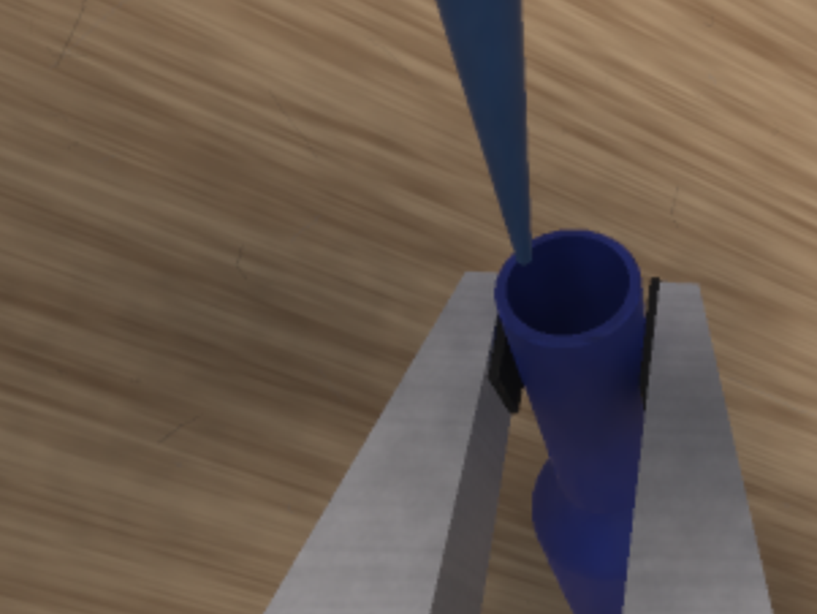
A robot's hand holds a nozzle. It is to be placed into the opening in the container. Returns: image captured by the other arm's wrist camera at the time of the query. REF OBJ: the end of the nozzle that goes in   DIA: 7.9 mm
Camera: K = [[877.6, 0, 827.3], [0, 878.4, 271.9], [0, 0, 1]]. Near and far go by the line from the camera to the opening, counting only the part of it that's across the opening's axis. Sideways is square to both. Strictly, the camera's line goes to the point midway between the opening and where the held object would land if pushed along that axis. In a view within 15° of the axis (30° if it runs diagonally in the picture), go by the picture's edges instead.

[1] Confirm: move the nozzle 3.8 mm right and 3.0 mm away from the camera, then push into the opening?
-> Not yet. Tilt the nozzle's rear end 3° left and 5° away from the camera, pivoting on its tip. Then make that move, and guide it straight in.

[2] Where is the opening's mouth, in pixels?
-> (568, 283)

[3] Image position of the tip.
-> (524, 257)

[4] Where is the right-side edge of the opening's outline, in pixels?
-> (627, 270)

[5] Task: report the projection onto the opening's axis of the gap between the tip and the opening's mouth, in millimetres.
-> 10.7

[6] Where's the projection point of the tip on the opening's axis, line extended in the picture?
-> (556, 227)

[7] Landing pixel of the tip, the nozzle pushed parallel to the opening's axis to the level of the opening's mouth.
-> (539, 313)

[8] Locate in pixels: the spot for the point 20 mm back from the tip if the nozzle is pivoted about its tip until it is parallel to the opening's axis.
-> (484, 118)
